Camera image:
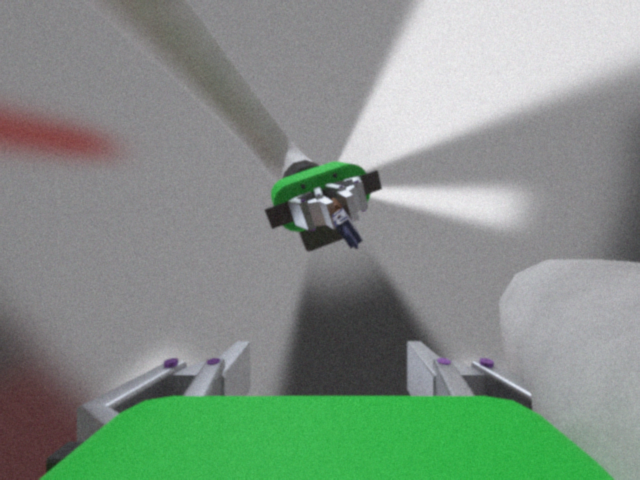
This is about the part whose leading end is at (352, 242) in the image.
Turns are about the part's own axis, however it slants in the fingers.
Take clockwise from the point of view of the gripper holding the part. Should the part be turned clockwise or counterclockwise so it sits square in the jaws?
Counterclockwise

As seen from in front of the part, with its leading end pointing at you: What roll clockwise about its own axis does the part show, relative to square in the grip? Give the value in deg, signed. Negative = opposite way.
-17
